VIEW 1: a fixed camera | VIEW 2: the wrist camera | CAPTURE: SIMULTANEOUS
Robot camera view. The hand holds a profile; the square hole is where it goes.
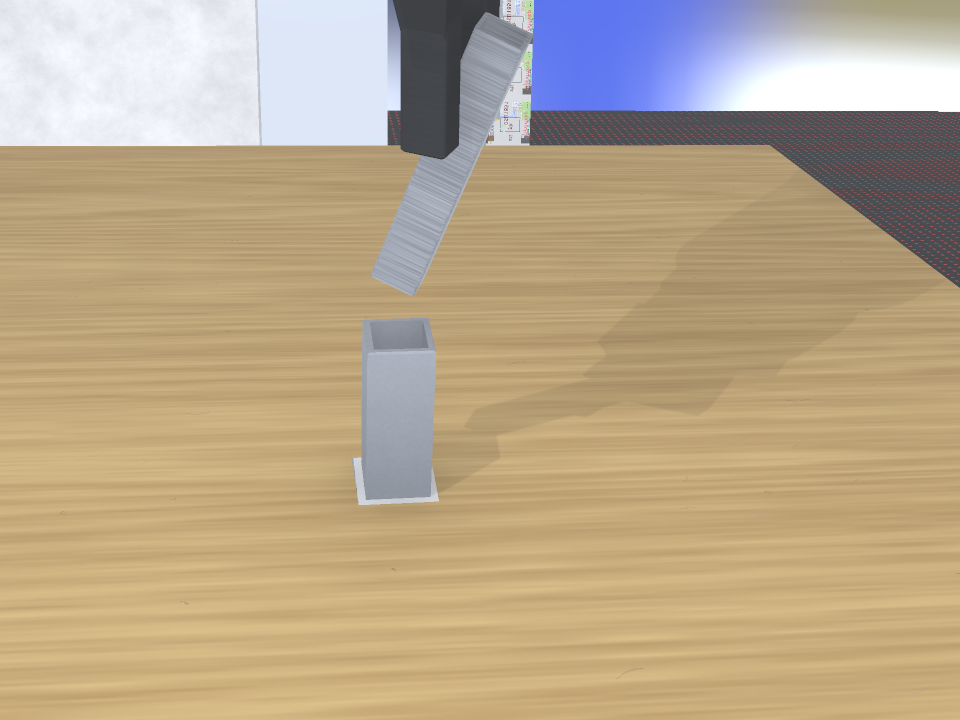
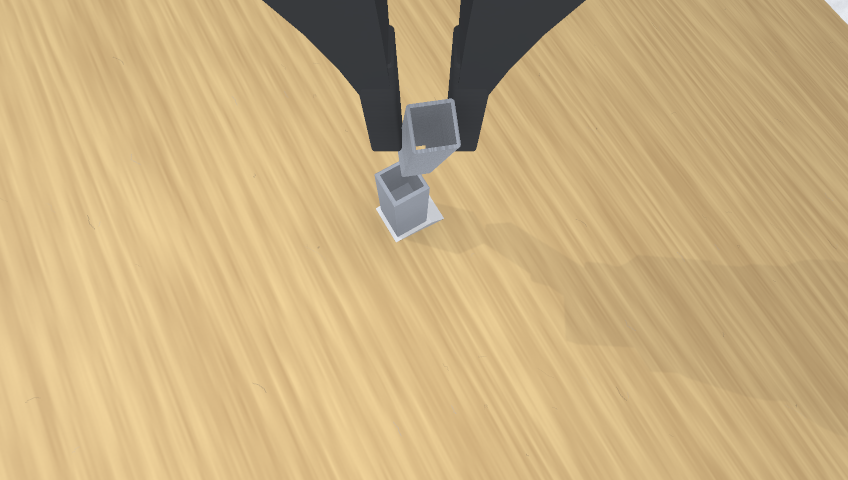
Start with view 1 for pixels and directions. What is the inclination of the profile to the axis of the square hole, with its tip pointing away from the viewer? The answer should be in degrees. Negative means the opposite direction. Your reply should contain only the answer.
5
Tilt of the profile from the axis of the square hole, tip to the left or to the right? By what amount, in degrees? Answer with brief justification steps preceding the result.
Tip at (398, 275)
50 mm back along its center line: (487, 69)
If it were straight, that would be at (403, 45)
The difference has a component of 84.4 px to the right
At about 5.25 px/mm, that's 84.4 / 5.25 = 16.1 mm
Its rear end leans asin(16.1 / 50) = 19° that way, so its tip points to the left
Answer: left, 19°
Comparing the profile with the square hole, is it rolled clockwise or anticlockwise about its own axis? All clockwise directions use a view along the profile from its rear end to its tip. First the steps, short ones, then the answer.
Across its tip, its midline runs from (376, 265) to (419, 285)
Matched to the square hole, that would run from (375, 269) to (420, 281)
So it's rolled about 21° clockwise
Answer: clockwise
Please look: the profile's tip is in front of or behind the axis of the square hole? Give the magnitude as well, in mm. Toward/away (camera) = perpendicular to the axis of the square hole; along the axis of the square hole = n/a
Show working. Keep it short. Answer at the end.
View 1: tip at (398, 275), square hole at (398, 334)
View 2: tip at (414, 159), square hole at (401, 180)
Let g be the gap along the axis, d the offset away from view 1's camera, and s the offset to the right in view 1
s ≈ -0.4 mm
In view 1 it looks 12.3 mm out along the axis: 0.86 g + 0.51 d = 12.3
In view 2 it looks 4.4 mm across the axis (right is positive): 0.93 d + 0.37 s = 4.4
Solving: g = 11.4 mm, d = 4.9 mm
Answer: behind, 4.9 mm
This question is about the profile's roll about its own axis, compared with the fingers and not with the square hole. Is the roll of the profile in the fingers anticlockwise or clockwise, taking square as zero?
anticlockwise
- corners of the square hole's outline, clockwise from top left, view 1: (369, 321), (422, 320), (428, 348), (373, 349)
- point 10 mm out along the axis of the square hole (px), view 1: (399, 293)
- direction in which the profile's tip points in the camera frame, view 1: [-0.37, 0.75, 0.54]
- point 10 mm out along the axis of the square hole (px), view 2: (401, 168)
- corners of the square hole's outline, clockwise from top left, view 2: (379, 175), (407, 160), (424, 185), (395, 201)
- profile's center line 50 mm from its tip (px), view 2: (429, 133)
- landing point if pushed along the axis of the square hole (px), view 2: (414, 174)
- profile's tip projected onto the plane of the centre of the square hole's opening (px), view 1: (397, 322)
